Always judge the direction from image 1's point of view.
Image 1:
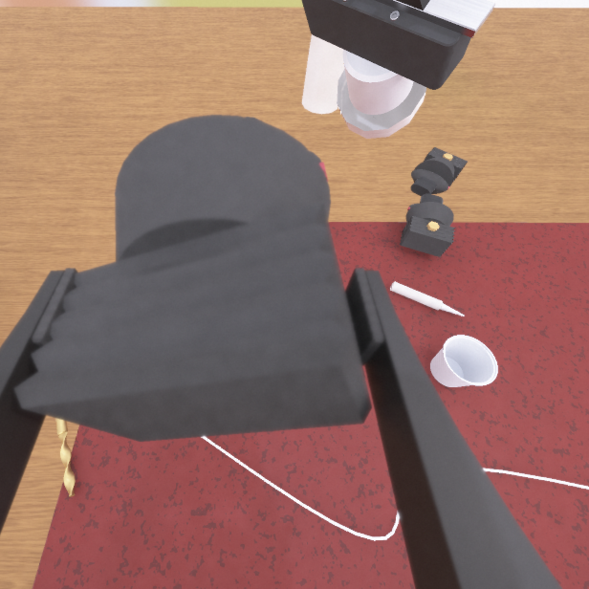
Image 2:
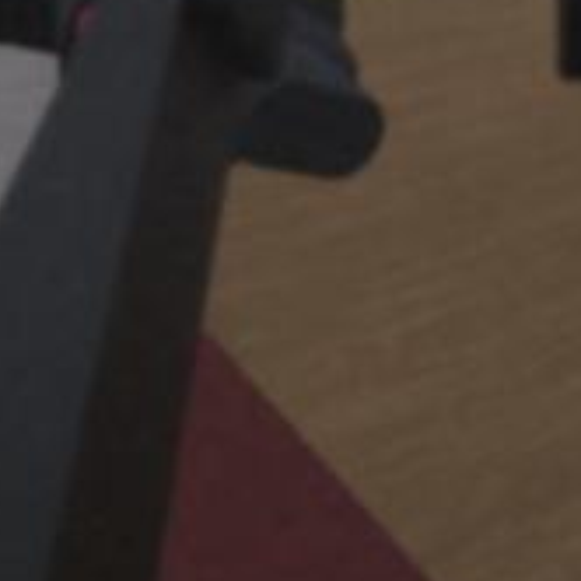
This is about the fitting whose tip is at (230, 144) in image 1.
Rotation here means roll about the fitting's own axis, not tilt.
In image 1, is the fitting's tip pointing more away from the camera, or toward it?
Away
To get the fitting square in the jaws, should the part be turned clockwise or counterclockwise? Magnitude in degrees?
21° clockwise
